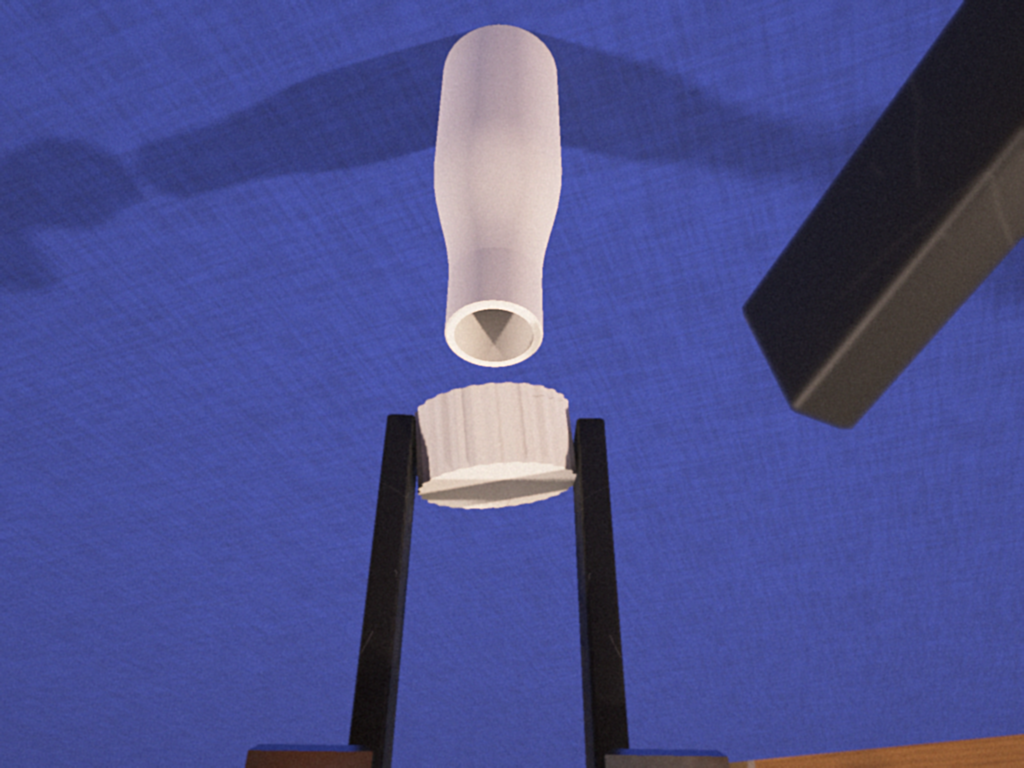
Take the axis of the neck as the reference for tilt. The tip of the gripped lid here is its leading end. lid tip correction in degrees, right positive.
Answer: 6
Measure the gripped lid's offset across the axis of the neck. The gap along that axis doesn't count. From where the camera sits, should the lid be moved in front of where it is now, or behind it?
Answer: behind
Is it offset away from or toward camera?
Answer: Toward
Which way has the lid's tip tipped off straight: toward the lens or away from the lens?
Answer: Toward the lens, by 16°.
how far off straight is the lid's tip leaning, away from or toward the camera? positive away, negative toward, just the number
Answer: -16°
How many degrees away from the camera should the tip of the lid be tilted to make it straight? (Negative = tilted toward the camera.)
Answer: 16°
